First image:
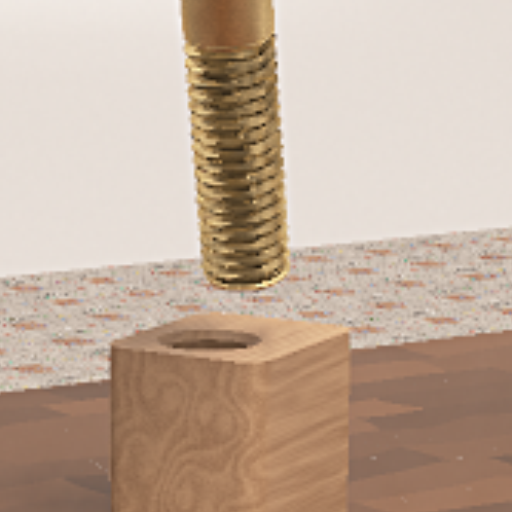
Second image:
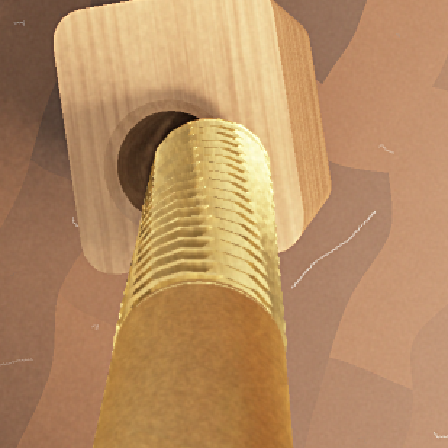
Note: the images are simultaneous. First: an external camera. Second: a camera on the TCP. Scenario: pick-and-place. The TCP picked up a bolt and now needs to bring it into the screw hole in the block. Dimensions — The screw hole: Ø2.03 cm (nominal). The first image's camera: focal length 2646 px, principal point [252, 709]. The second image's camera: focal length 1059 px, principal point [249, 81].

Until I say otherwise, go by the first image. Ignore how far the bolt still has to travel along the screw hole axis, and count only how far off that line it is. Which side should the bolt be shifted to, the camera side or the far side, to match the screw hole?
The far side, 6.5 mm.
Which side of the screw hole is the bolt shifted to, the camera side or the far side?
The camera side, 6.5 mm.
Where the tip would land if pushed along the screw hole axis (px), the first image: [246, 345]
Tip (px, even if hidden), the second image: [211, 172]
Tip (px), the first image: [246, 271]
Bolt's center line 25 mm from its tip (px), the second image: [207, 237]
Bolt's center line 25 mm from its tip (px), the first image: [239, 170]
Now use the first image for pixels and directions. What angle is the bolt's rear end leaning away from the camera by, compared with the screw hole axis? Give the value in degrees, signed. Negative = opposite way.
-19
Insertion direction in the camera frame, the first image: [-0.01, 0.94, 0.33]
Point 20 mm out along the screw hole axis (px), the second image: [142, 173]
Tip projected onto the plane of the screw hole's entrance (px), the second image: [227, 166]
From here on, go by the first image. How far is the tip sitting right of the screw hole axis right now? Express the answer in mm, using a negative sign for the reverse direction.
8.5
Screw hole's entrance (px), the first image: [208, 339]
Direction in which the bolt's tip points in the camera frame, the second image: [-0.01, -0.28, 0.96]
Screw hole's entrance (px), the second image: [168, 166]
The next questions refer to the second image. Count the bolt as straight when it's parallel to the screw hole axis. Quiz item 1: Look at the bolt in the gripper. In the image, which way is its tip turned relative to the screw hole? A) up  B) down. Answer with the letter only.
A
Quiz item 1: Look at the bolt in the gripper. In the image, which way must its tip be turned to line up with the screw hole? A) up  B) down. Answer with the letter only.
B
